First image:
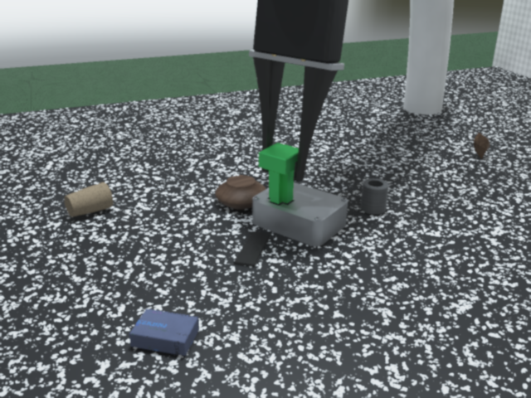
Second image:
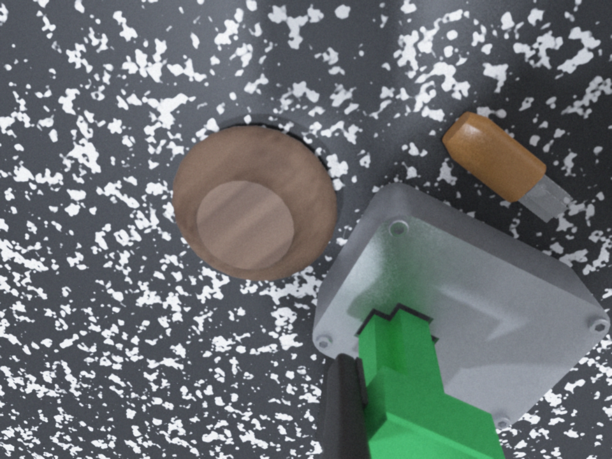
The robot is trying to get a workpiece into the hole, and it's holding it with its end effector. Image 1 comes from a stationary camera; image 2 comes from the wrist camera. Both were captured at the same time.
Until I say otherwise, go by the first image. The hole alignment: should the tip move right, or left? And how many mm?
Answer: 0 mm

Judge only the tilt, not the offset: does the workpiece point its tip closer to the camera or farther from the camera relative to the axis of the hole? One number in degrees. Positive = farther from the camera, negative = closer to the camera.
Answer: 0.4

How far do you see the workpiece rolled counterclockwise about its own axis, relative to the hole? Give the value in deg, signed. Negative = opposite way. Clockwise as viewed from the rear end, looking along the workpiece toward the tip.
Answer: 0.0
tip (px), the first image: (280, 199)
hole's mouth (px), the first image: (281, 199)
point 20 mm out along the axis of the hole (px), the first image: (281, 182)
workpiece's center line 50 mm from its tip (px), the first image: (281, 155)
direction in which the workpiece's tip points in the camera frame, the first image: [0.00, 0.89, 0.46]
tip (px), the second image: (395, 337)
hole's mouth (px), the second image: (396, 337)
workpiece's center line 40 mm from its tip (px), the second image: (405, 429)
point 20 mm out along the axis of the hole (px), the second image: (400, 377)
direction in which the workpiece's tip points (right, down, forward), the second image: [0.10, -0.45, 0.89]
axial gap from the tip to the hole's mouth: 0 mm
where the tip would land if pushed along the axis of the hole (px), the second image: (395, 336)
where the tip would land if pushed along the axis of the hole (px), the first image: (280, 199)

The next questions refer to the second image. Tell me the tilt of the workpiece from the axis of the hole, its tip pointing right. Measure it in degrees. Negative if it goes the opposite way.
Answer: 0.2
